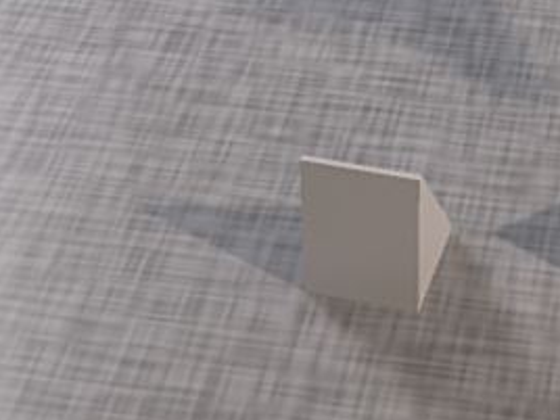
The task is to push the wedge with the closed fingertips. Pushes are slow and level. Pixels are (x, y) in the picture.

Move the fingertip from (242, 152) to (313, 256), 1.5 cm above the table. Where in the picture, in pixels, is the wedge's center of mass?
(373, 228)

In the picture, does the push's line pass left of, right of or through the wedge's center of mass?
Left of it

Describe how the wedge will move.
It slides, and turns counterclockwise by about 55° (seen from above).
